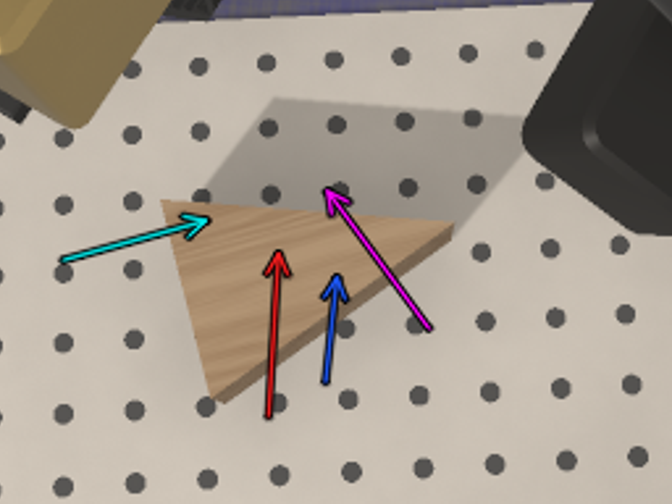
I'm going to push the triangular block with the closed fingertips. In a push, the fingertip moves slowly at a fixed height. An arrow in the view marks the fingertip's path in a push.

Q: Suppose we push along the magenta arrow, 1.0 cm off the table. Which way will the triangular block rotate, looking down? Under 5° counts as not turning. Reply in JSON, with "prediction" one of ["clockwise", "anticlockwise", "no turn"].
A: {"prediction": "anticlockwise"}
